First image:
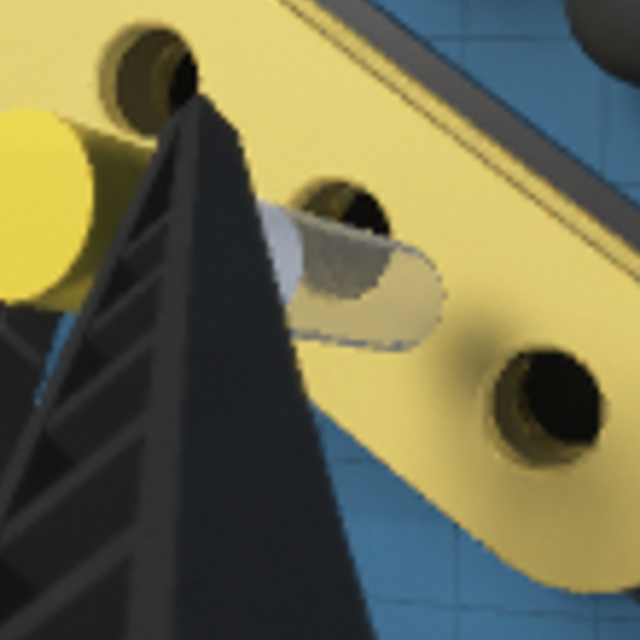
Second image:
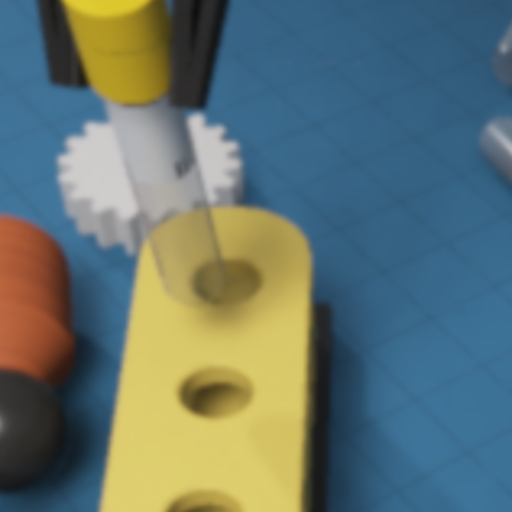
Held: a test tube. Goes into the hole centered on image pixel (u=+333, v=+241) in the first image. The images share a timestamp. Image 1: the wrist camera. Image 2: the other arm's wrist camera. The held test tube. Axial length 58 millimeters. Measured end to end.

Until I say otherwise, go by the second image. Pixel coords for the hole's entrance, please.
(216, 389)
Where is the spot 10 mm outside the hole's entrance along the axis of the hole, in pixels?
(209, 345)
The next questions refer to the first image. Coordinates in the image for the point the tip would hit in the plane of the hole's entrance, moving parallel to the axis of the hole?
(436, 290)
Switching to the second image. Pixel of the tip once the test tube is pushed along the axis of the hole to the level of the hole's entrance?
(204, 340)
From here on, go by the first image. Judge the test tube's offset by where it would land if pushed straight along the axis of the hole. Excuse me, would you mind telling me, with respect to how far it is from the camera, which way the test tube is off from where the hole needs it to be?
Too near the camera
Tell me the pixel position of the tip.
(397, 298)
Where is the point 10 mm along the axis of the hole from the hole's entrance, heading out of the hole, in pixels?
(297, 244)
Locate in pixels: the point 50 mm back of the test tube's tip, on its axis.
(84, 222)
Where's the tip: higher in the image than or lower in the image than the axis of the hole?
Lower
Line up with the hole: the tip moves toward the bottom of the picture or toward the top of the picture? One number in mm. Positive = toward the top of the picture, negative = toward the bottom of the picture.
6
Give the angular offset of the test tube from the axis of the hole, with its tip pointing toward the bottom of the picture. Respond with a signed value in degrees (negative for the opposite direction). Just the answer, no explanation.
10
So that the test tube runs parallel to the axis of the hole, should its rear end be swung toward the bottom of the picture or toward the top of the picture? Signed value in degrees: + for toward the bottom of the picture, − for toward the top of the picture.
10
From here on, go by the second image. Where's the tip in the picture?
(195, 283)
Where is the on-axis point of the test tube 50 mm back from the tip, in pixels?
(124, 30)
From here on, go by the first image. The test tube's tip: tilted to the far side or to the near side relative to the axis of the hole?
Near side
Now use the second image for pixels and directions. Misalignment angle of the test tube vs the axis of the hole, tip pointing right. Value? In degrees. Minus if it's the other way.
5
